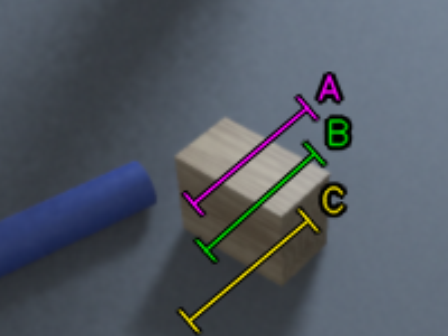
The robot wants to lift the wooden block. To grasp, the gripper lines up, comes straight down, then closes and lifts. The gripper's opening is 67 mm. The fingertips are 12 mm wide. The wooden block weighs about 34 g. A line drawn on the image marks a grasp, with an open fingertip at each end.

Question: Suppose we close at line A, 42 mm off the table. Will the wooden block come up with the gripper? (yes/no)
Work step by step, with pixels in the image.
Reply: Open fingertips: (193, 203) and (307, 108)
Way in: clear.
Between the pads: nothing. They close 4 mm short of it.
Answer: no
